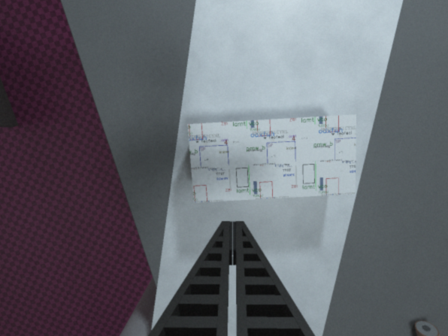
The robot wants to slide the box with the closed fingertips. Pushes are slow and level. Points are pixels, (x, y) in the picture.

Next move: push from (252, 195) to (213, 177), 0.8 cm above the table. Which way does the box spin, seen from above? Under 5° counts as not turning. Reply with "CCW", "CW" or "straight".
CW
